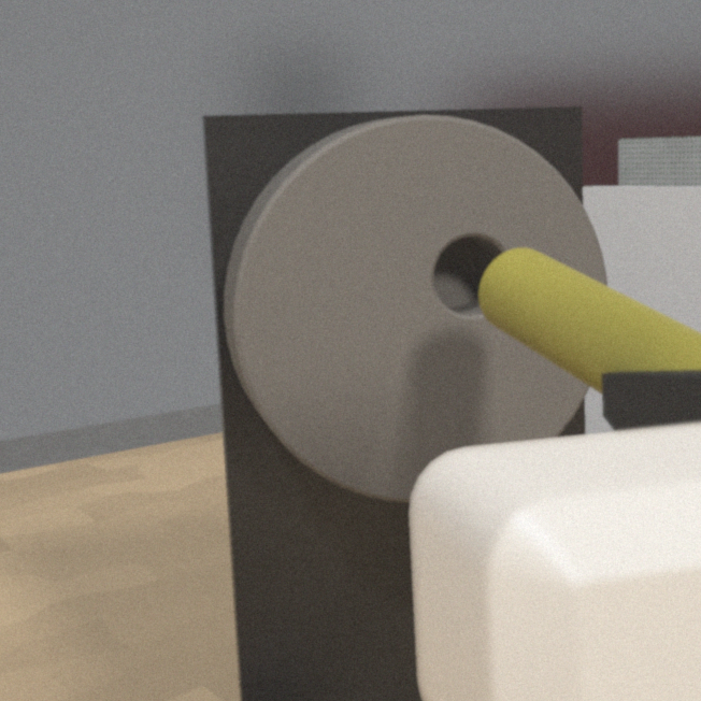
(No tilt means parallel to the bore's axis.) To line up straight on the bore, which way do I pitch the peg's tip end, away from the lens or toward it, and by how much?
Away from the lens, 12°
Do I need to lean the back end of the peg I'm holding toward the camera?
Yes.
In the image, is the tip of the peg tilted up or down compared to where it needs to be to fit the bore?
up
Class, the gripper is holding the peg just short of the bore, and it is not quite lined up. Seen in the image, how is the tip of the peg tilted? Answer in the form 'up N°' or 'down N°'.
up 7°
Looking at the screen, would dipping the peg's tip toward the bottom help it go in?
Yes
